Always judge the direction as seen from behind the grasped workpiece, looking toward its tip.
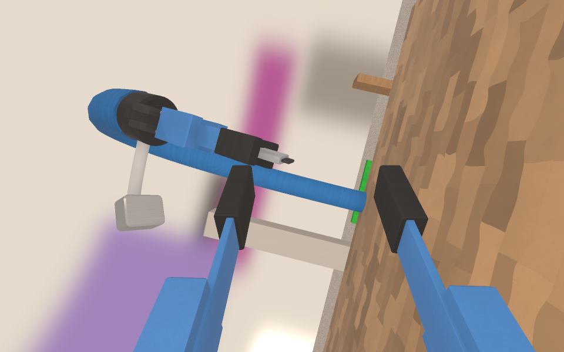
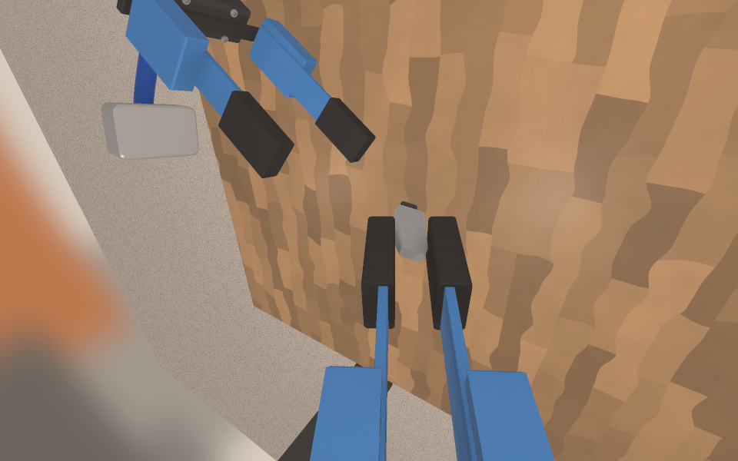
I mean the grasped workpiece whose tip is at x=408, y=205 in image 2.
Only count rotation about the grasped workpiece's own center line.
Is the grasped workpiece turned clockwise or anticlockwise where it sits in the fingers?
clockwise
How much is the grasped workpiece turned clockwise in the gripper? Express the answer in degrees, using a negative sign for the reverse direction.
20
